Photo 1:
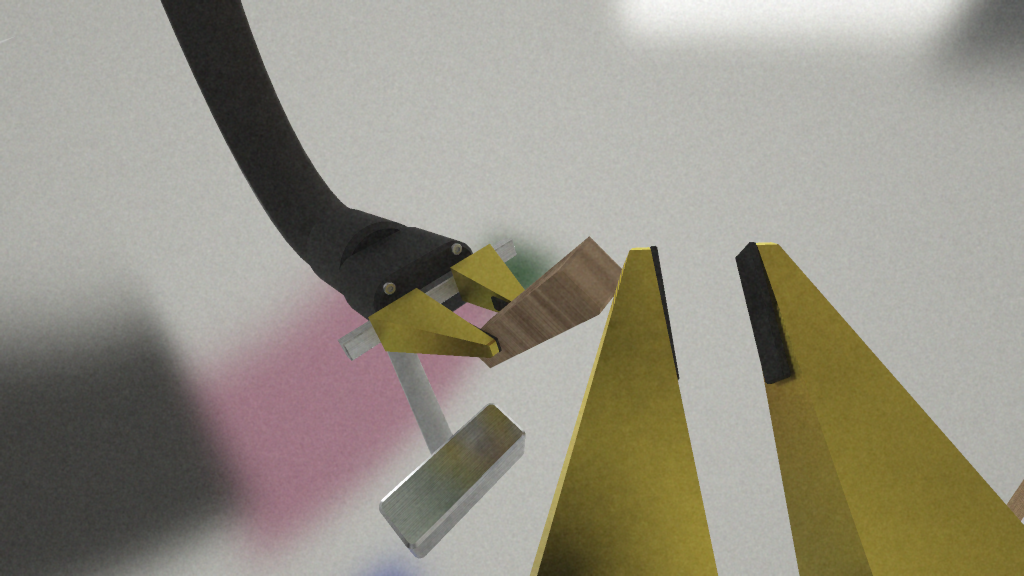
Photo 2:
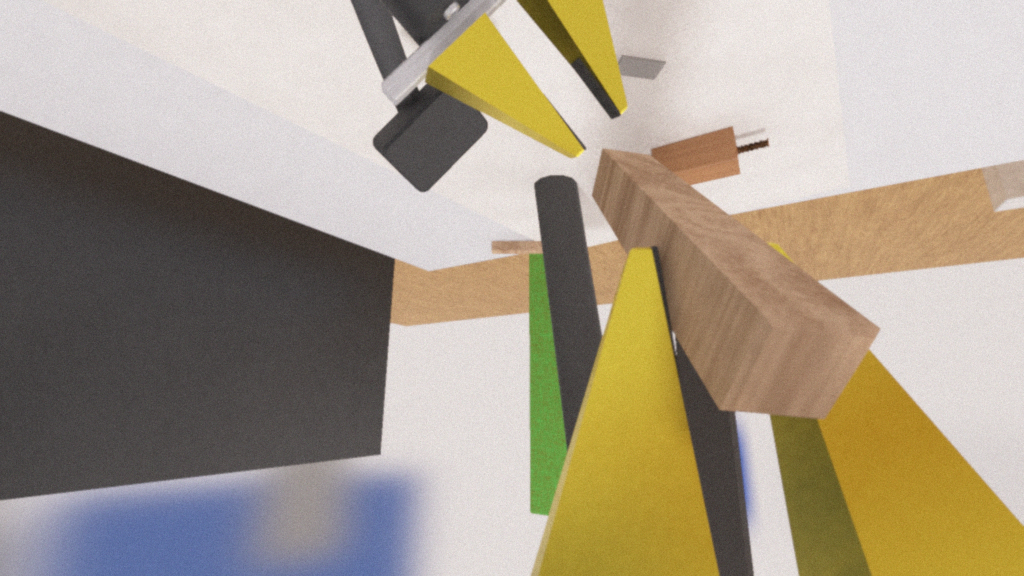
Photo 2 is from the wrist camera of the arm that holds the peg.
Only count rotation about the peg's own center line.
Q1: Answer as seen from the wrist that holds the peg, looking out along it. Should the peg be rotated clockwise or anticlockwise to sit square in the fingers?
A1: anticlockwise
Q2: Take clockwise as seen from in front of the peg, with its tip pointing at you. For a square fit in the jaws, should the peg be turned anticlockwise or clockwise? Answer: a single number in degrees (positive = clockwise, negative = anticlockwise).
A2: 11
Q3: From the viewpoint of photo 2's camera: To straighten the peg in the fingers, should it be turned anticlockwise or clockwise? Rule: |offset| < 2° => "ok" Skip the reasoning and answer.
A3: anticlockwise
